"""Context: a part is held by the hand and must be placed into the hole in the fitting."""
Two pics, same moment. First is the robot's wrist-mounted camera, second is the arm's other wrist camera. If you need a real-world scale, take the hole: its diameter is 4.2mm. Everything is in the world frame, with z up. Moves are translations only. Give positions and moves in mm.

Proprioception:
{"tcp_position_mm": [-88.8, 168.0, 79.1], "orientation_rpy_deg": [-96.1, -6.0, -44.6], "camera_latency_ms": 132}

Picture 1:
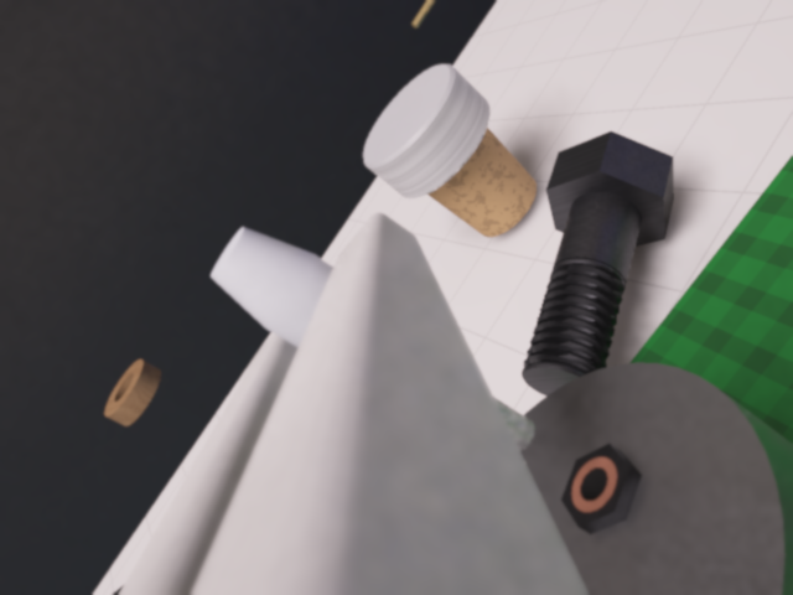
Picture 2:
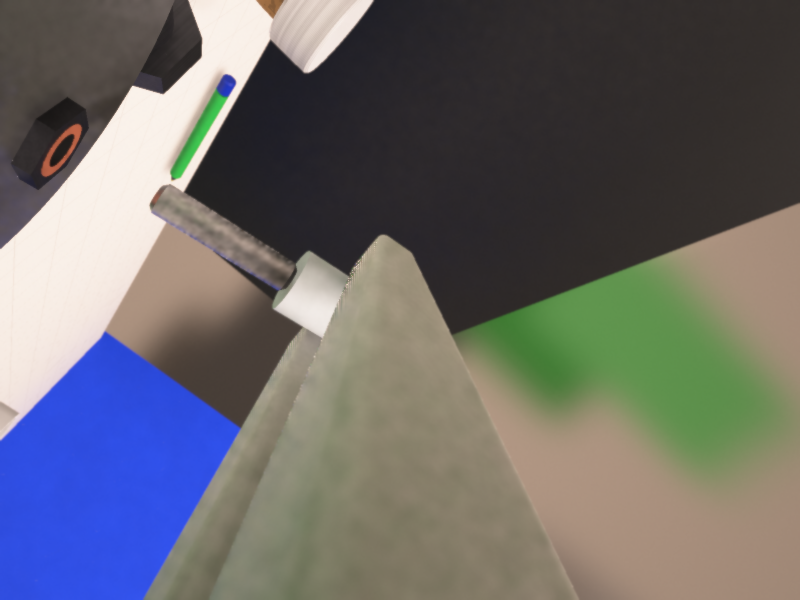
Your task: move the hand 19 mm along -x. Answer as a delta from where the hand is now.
[-19.0, 0.0, 0.0]
